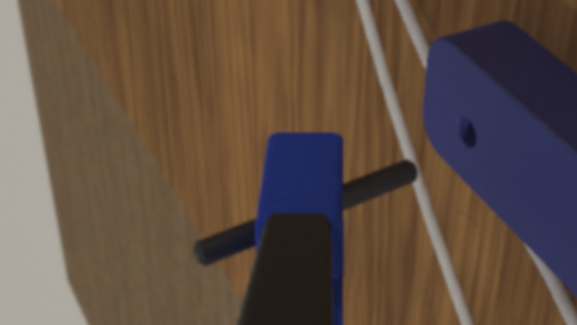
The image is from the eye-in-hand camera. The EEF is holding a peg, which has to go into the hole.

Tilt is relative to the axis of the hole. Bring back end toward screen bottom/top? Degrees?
Toward screen top, 3°
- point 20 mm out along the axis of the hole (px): (365, 165)
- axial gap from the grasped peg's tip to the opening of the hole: 9.6 mm
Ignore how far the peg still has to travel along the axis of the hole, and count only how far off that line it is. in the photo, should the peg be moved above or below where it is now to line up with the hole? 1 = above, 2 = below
1
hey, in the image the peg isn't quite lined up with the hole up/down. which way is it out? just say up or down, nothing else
down
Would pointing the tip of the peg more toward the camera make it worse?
Yes
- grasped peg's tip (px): (413, 169)
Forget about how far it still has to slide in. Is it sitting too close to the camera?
No
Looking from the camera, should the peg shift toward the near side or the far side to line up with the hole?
Near side
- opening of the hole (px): (466, 132)
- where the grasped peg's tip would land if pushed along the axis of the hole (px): (459, 153)
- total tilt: 4°
